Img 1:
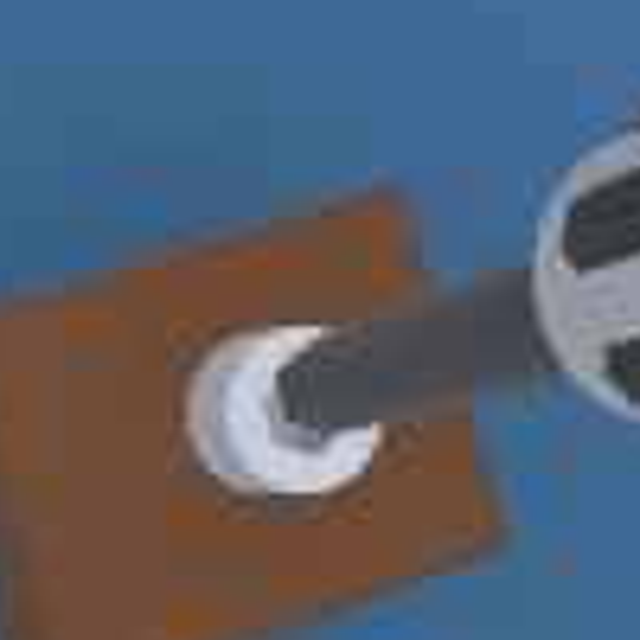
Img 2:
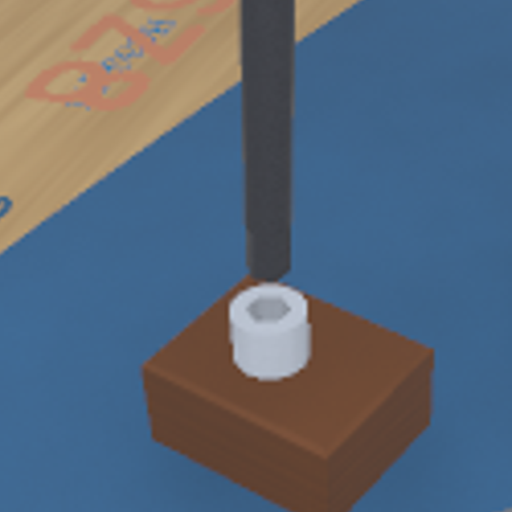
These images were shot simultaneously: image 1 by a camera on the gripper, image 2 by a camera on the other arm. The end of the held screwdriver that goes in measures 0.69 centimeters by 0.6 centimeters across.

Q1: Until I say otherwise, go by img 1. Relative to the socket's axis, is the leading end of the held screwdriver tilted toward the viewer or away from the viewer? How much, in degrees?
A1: Away, 8°
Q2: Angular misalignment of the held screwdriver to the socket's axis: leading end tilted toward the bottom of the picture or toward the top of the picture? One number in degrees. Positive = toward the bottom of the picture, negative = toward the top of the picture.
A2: 3
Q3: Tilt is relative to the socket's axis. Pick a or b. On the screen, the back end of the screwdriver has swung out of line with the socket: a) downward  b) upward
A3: b
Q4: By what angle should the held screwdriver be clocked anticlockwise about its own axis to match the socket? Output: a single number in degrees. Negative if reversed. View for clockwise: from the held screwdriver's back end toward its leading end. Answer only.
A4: 6
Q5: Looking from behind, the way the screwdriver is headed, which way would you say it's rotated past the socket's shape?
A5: Clockwise.
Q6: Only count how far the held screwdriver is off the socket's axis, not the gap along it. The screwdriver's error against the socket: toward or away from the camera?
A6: Toward
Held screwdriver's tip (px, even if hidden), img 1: (320, 388)
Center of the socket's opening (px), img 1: (306, 409)
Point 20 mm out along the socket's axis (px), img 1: (407, 402)
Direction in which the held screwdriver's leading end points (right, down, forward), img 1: [-0.28, 0.16, 0.95]
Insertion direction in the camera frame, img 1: [-0.42, 0.12, 0.90]
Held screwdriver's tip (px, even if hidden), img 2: (268, 268)
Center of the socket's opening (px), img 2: (268, 309)
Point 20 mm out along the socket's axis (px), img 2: (260, 204)
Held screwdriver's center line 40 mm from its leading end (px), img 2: (267, 54)
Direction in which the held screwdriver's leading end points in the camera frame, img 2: [0.02, 0.52, 0.86]
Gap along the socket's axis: 10.3 mm
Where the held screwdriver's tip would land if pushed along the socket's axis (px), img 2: (271, 321)
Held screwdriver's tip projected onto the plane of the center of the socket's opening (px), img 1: (271, 392)
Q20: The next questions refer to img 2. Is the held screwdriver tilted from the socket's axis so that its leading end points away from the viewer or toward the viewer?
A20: Away
